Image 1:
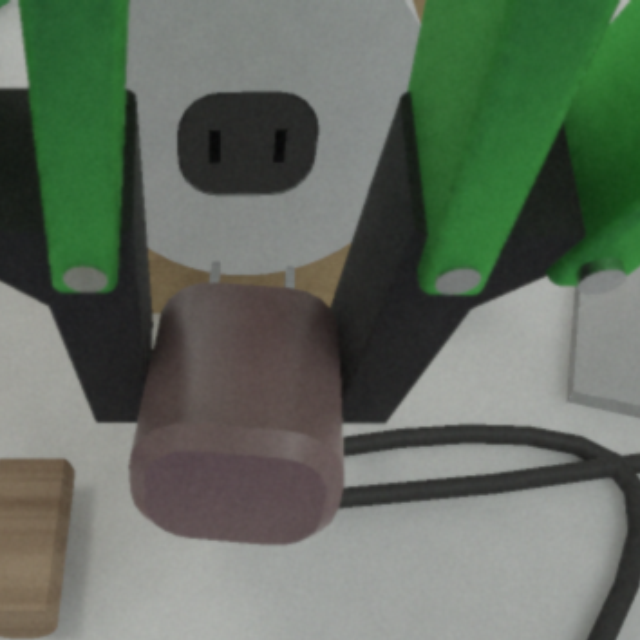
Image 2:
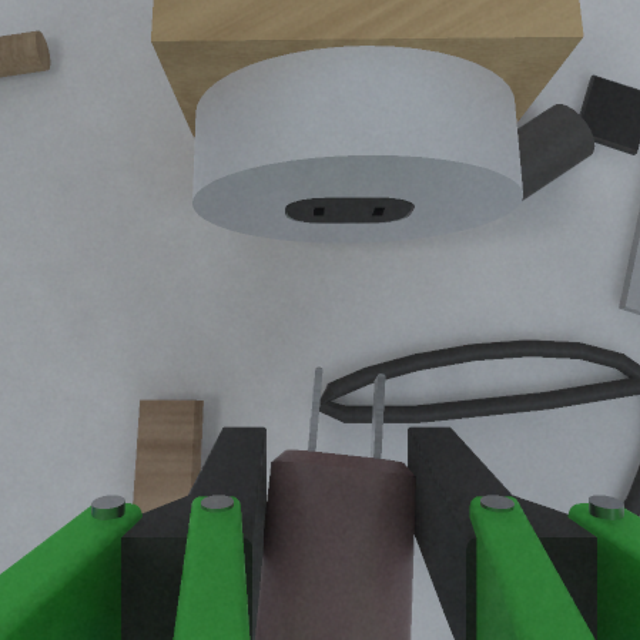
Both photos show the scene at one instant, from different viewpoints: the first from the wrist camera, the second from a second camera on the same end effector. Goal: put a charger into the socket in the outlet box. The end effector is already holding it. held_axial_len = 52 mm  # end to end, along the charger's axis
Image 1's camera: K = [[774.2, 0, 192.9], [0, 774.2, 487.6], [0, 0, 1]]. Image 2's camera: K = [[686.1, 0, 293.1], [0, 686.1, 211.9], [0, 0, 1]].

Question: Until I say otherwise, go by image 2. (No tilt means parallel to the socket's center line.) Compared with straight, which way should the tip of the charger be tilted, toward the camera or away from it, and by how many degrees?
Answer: Toward the camera, 8.9°

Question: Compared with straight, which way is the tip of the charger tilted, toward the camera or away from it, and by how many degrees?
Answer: Away from the camera, 8.9°

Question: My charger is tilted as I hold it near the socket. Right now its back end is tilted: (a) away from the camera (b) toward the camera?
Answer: b

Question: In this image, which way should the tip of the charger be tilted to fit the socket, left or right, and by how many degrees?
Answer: Left, 5.3 degrees

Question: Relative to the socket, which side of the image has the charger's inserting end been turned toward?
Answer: Right

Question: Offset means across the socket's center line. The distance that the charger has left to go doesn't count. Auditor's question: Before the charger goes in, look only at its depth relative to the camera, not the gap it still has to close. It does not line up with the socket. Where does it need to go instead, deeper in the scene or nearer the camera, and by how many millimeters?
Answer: Nearer the camera, 4 mm

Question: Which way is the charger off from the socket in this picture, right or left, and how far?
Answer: Left, 1 mm
